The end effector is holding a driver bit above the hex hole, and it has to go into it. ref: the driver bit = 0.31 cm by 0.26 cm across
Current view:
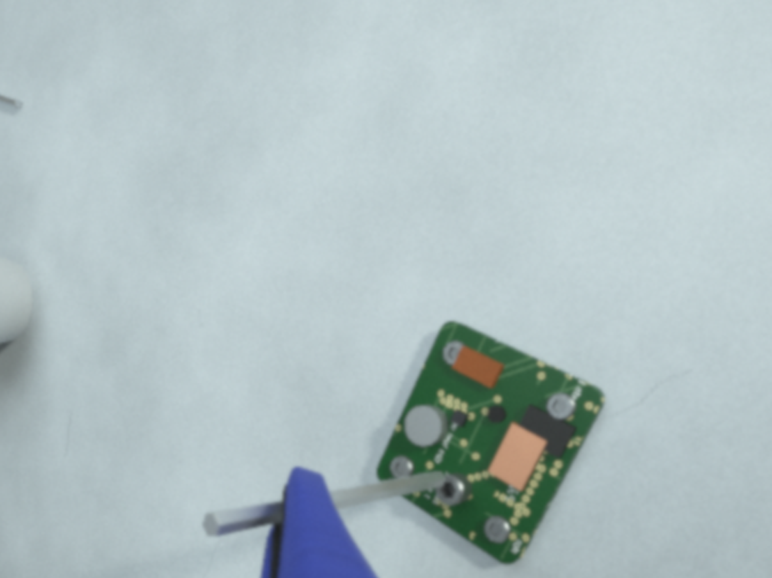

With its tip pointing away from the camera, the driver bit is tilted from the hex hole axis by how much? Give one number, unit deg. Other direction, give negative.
1
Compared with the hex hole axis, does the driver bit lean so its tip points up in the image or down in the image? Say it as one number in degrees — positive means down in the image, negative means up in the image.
1
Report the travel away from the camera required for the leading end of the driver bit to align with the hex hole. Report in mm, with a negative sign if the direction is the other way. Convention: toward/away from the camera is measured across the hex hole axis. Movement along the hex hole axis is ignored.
-0.2
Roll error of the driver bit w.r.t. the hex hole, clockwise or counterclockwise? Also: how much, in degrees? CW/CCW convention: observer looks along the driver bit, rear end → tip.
Can't tell exactly from this view: somewhere between 7° clockwise and 21° counterclockwise. I'd look again from closer, or from another side.
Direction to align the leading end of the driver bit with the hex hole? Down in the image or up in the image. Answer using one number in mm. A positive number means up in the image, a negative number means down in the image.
-2.4
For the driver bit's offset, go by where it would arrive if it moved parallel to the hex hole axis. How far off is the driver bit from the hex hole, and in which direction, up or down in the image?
2.4 mm up
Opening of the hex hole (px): [448, 490]
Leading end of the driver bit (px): [438, 478]
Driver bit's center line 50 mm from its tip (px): [272, 512]
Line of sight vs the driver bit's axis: 25°
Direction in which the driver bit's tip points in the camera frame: [0.59, 0.04, 0.80]
